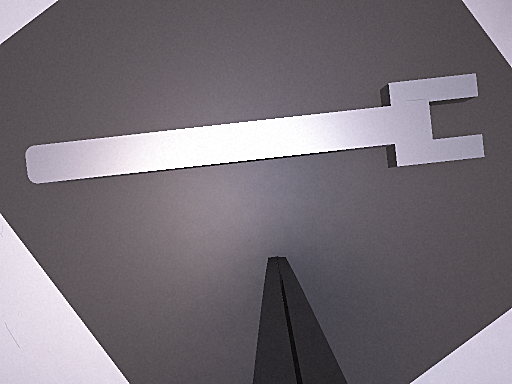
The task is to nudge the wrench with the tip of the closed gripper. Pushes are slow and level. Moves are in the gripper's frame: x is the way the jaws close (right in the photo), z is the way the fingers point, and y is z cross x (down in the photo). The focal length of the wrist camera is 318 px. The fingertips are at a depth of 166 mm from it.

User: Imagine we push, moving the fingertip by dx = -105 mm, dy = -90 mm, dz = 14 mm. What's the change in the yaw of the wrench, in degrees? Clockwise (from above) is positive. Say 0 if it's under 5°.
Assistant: 18
